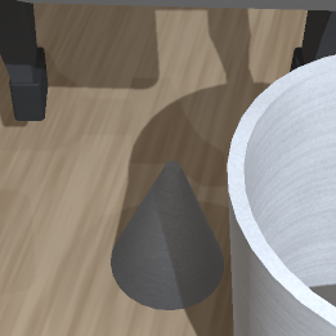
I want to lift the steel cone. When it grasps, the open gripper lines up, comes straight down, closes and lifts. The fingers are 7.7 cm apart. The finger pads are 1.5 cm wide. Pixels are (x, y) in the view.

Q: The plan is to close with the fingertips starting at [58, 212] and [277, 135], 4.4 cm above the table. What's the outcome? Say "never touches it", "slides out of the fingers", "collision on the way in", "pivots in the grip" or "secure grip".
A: secure grip
